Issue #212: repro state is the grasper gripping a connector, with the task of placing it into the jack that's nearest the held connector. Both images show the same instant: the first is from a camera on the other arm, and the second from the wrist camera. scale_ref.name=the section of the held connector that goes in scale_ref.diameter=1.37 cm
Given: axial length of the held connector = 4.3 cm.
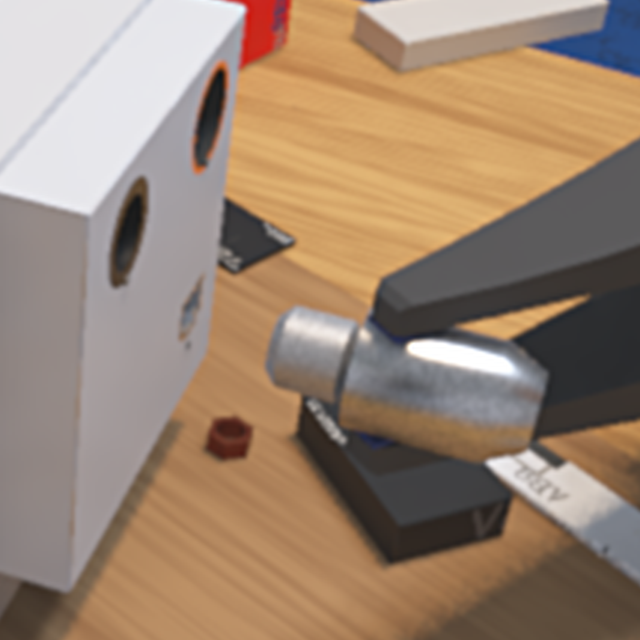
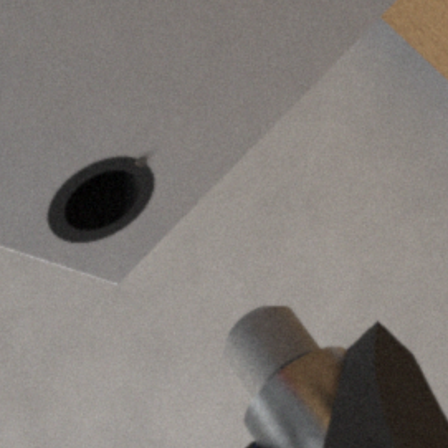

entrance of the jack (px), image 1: [129, 232]
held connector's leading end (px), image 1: [274, 343]
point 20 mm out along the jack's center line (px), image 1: [240, 261]
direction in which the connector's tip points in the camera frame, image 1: [-0.94, -0.27, 0.21]
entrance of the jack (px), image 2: [102, 200]
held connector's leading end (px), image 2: [252, 325]
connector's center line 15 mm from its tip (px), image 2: [301, 394]
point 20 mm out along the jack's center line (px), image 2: [155, 282]
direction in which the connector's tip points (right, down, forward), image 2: [-0.56, -0.64, 0.52]
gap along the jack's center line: 31 mm
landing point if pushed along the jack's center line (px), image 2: [167, 205]
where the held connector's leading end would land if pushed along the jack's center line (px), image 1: [98, 296]

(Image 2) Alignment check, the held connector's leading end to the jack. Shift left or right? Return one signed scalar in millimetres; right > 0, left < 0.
-9

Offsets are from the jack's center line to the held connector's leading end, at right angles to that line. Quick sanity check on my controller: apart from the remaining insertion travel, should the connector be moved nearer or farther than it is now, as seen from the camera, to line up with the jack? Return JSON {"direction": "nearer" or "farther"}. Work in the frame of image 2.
{"direction": "nearer"}

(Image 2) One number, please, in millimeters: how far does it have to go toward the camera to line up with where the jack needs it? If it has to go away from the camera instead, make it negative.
+12 mm

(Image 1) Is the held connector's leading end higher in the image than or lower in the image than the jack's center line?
lower
